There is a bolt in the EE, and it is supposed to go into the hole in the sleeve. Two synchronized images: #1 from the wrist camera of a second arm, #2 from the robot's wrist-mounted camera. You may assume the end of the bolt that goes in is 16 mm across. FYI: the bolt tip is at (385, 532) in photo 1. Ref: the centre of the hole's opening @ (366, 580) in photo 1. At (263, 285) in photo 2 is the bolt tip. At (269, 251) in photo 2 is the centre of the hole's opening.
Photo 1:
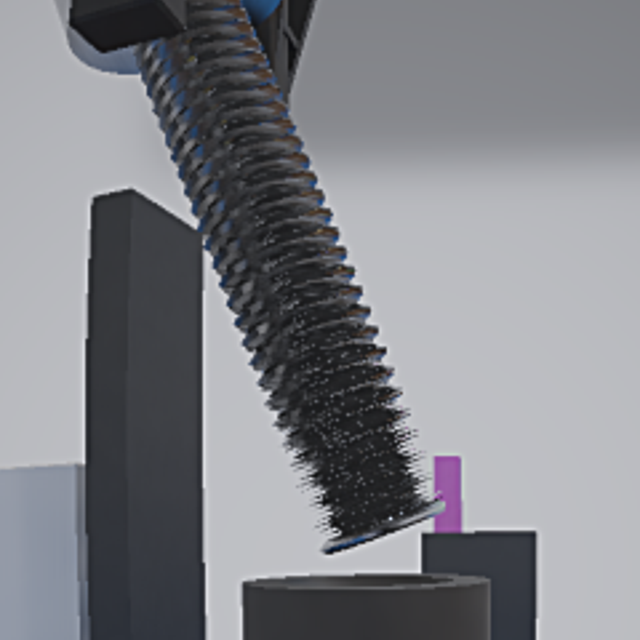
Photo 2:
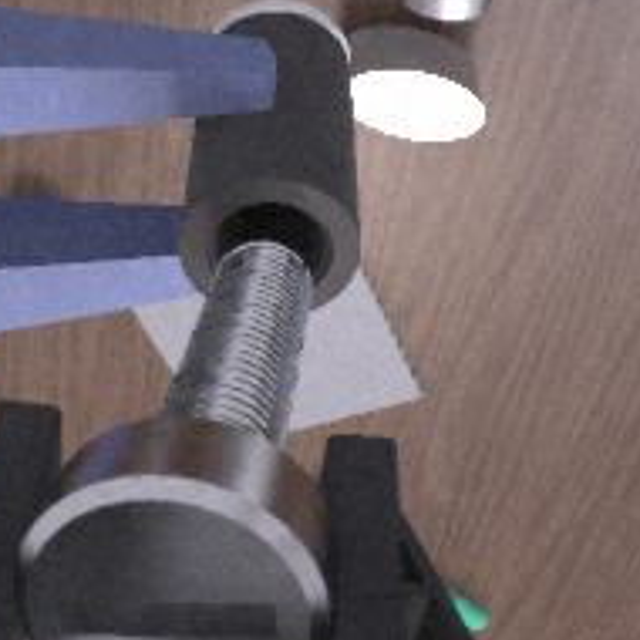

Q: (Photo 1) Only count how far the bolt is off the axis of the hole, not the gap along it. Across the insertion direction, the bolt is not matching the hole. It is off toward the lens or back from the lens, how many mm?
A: Toward the lens, 1.0 mm.

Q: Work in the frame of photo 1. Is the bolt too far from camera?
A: No

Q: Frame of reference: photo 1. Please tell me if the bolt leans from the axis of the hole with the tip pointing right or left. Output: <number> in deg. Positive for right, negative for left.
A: 20

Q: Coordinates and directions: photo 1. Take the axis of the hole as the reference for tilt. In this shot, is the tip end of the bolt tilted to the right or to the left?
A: It's tilted to the right.

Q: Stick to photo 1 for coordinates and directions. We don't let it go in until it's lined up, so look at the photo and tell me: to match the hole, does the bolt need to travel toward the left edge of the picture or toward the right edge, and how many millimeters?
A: Toward the left edge, 2.3 mm

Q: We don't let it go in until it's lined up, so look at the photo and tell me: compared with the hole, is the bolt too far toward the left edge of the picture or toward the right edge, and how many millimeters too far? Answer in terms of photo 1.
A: Toward the right edge, 2.3 mm

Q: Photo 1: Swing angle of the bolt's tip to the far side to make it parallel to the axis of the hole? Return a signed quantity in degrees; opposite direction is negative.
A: -2

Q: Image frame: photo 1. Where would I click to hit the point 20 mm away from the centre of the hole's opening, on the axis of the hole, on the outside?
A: (363, 410)

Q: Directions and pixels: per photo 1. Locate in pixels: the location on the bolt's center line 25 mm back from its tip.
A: (308, 332)

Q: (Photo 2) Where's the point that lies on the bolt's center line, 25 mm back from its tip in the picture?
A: (244, 351)

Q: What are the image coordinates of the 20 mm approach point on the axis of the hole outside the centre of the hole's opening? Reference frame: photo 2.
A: (265, 338)

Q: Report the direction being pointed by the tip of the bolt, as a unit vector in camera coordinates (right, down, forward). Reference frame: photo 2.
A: [0.16, -0.17, 0.97]

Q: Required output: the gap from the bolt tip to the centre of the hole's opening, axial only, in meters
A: 0.0056 m

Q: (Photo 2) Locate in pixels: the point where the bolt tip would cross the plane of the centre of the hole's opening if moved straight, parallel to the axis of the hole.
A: (264, 263)

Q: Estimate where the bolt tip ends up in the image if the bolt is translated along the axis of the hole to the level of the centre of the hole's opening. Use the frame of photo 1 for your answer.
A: (385, 580)
